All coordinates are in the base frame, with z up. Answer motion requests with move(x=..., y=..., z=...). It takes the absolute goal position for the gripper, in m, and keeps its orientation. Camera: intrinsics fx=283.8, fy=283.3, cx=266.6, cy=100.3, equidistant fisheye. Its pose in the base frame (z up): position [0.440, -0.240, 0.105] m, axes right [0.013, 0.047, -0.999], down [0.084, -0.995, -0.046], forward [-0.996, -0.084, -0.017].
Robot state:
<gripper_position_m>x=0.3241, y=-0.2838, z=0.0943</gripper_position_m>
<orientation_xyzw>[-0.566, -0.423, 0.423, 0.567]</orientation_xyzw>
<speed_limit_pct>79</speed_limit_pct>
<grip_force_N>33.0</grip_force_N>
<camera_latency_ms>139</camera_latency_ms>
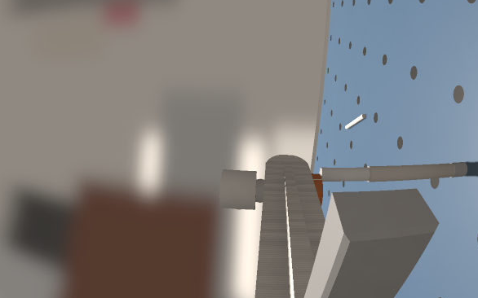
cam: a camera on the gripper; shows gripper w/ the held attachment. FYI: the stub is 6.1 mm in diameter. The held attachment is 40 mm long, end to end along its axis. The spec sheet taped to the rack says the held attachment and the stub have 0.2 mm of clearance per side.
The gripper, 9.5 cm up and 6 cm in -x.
move(x=0.2641, y=-0.2838, z=0.1893)
